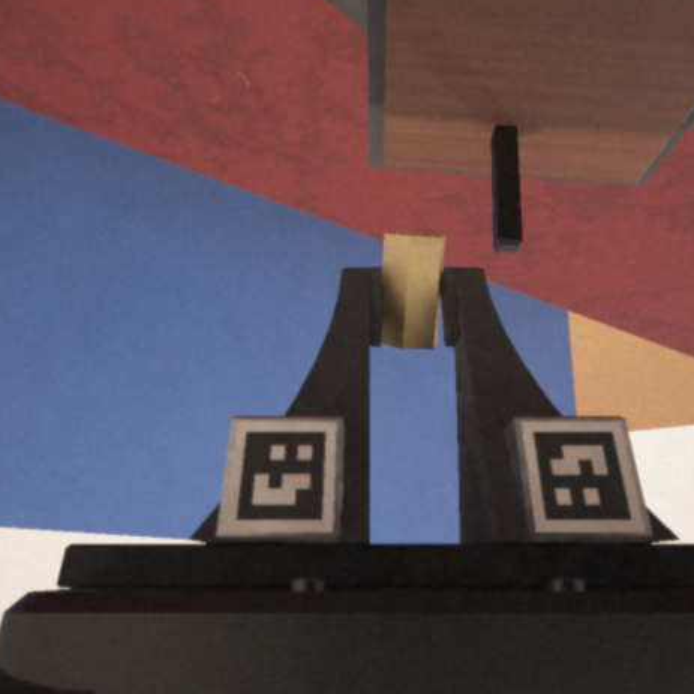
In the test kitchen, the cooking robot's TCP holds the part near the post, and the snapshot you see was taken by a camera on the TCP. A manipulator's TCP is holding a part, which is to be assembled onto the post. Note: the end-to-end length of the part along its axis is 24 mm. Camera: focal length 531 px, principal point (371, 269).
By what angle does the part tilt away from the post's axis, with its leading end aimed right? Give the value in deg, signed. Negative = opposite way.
4
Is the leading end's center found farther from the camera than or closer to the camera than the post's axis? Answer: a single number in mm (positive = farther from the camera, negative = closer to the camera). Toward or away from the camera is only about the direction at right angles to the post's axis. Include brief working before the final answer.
Leading end at (415, 234), post at (507, 249)
Gap along the axis ≈ 8.4 mm
Pushed straight on, it lands at (417, 201)
Its miss has a component of 48.1 px closer to the camera
Scale that way ≈ 2.14 px/mm
Offset = 48.1 / 2.14 = 22.5 mm
So: -22.5
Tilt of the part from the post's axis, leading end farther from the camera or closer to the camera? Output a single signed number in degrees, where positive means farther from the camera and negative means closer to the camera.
-31
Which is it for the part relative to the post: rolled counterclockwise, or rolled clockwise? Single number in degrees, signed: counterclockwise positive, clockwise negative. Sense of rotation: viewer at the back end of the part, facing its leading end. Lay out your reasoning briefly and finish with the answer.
Across its leading end, its midline runs from (386, 232) to (443, 235)
Matched to the post, that would run from (385, 232) to (446, 236)
So it's rolled about 19° clockwise
So: -19
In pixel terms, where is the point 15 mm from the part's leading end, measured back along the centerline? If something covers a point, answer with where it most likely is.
(410, 302)
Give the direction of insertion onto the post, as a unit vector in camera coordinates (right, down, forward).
[0.08, -0.90, 0.43]
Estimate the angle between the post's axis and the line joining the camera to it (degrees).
62
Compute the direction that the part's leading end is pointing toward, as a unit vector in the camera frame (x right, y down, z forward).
[0.06, -0.99, -0.09]
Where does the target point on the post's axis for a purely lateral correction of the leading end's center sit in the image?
(508, 279)
